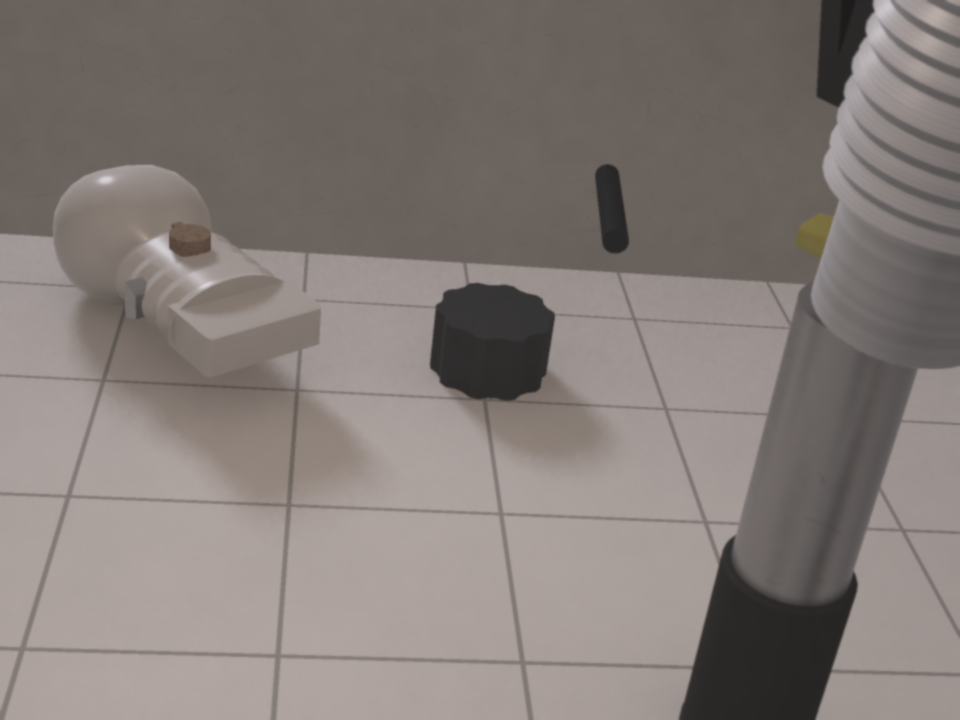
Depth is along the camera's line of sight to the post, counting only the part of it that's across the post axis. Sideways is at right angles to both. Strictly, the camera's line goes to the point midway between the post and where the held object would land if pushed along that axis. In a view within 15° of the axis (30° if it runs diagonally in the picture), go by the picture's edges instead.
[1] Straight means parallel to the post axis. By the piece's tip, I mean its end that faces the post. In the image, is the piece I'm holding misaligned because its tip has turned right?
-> No

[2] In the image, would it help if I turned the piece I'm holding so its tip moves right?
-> Yes

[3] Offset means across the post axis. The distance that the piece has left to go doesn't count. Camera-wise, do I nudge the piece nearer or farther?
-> farther

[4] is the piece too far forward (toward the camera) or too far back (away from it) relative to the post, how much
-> too far forward, 2.2 mm

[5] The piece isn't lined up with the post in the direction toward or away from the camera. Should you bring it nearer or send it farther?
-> Farther

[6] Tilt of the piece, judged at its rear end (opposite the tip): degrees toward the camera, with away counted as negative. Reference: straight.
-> 7°

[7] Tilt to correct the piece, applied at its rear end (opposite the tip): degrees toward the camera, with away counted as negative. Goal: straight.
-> -7°

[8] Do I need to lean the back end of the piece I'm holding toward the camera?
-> No.

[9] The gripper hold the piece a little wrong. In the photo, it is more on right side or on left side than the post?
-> Right side

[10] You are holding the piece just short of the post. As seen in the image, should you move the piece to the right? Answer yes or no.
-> No

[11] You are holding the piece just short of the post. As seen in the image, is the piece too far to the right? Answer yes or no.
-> Yes
